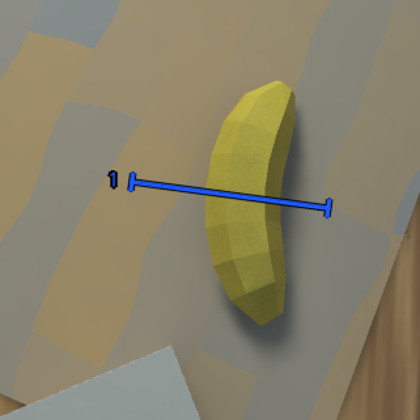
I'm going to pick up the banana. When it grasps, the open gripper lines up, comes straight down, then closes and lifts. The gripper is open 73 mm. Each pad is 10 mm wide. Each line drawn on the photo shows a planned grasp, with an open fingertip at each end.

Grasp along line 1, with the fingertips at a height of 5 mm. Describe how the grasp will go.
It's held firmly, and lifts cleanly.
